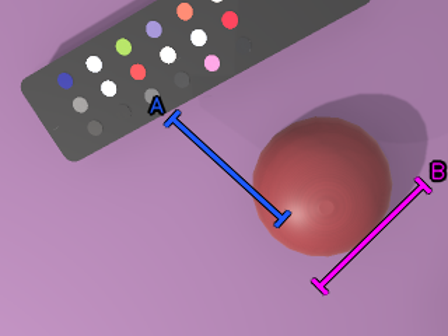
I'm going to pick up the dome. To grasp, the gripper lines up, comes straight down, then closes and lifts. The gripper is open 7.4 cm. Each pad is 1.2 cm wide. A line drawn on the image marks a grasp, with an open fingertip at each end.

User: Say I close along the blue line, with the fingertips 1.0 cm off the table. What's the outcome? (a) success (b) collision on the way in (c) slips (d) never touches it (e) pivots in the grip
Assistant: b
